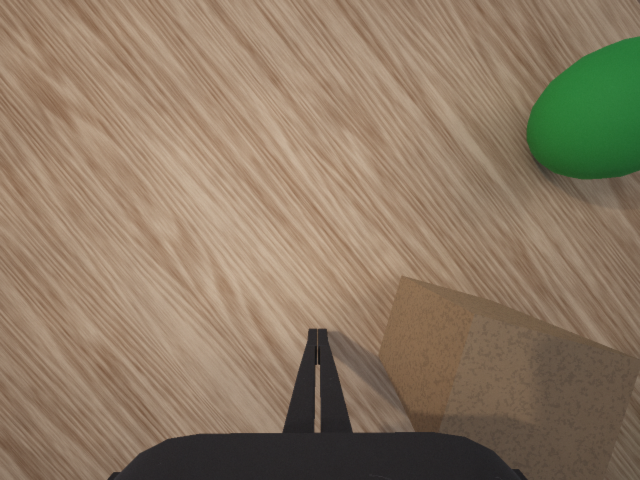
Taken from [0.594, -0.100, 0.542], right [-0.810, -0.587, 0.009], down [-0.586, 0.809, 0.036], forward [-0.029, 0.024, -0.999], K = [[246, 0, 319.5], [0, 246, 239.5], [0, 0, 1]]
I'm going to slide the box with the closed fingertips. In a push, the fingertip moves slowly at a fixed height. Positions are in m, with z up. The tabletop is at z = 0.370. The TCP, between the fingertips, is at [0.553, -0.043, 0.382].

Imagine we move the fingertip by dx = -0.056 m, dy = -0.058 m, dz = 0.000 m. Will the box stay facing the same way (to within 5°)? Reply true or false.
false

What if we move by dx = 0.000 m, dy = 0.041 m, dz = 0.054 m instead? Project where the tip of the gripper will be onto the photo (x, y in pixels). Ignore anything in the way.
[264, 460]

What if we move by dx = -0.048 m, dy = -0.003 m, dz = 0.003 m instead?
[378, 377]

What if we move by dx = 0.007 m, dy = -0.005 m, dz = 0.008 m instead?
[313, 330]
